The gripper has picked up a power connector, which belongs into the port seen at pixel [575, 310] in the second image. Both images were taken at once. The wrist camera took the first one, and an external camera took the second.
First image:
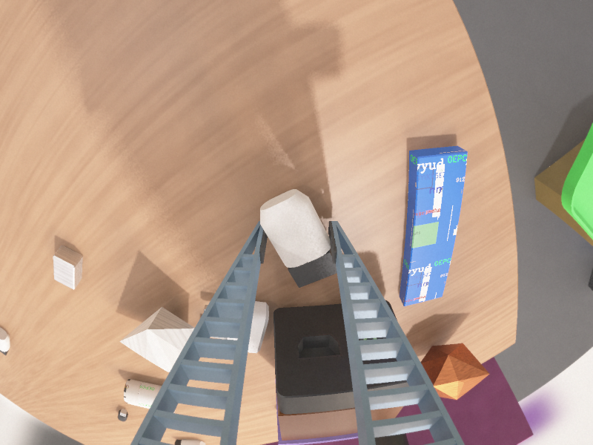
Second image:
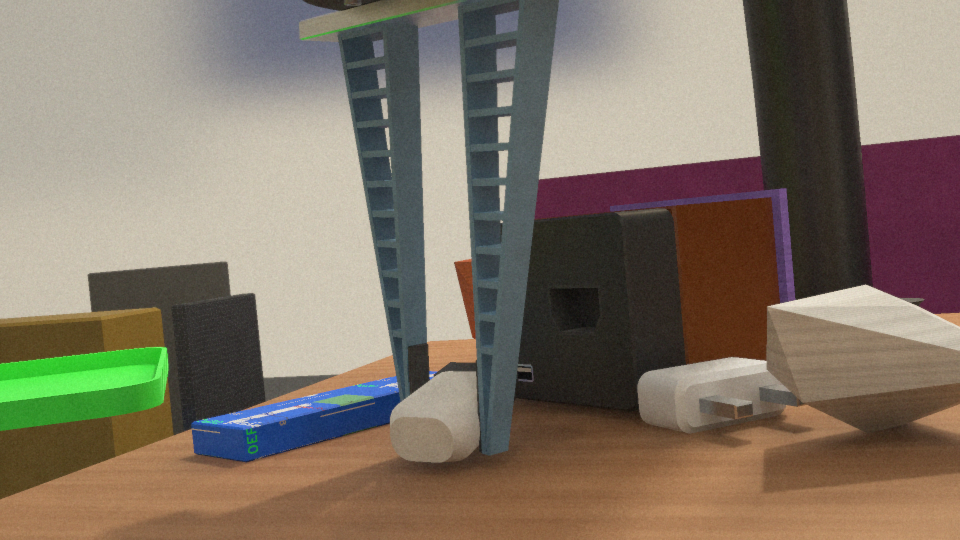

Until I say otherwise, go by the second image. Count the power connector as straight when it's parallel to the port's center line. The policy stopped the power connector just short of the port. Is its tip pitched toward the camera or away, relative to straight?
Its tip is pitched away from the camera.

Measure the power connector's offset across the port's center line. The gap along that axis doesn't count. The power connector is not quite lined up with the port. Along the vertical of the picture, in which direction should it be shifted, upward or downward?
Upward

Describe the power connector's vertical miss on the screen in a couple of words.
Too far down

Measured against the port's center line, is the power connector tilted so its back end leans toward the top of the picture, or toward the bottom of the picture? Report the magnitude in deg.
Down, 13°

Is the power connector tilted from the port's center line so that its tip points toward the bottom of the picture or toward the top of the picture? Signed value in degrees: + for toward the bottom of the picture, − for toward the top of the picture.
-13

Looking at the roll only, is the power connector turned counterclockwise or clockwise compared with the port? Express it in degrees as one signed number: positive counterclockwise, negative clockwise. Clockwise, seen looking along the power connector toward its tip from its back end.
-5

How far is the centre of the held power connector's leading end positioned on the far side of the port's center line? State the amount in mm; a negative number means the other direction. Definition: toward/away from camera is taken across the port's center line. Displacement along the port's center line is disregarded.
3.5

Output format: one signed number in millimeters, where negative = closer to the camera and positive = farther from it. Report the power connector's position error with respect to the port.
3.5
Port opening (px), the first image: (318, 346)
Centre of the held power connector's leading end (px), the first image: (318, 272)
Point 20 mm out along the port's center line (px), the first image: (320, 324)
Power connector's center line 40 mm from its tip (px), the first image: (282, 206)
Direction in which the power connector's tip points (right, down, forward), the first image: [0.45, 0.82, 0.35]
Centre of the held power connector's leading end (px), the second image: (485, 384)
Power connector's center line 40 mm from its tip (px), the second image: (427, 434)
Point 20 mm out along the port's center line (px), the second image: (529, 317)
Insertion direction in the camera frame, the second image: [0.78, -0.09, 0.62]
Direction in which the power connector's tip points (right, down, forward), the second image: [0.40, -0.23, 0.89]
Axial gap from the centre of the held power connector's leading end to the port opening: 39.6 mm
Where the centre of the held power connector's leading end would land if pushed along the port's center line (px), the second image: (578, 364)
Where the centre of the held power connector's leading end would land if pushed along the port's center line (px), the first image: (315, 321)
